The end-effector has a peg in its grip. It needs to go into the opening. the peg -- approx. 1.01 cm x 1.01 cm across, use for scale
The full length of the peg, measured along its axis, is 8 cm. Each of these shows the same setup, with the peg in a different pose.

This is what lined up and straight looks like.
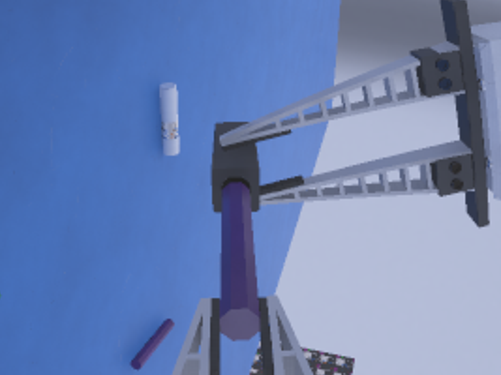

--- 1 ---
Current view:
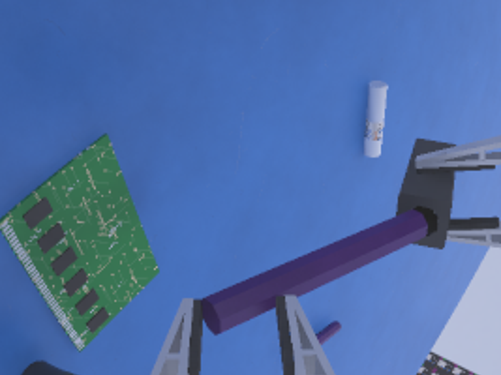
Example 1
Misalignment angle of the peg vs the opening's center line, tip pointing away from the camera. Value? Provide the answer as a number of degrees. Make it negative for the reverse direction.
-4

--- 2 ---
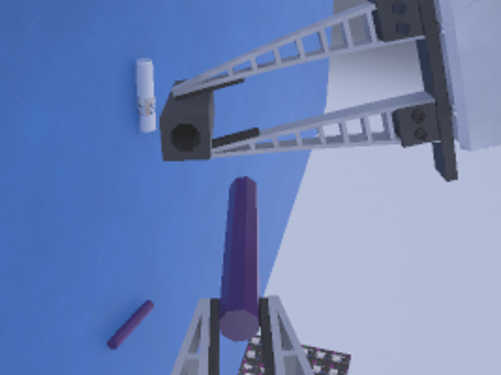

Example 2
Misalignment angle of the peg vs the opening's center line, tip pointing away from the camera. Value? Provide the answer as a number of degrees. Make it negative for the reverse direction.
-2

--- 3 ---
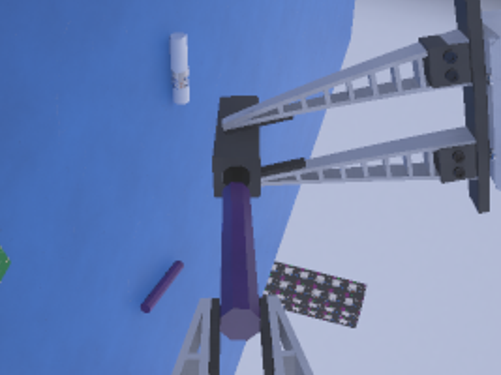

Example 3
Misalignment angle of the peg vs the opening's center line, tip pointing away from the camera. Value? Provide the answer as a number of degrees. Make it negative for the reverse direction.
+9
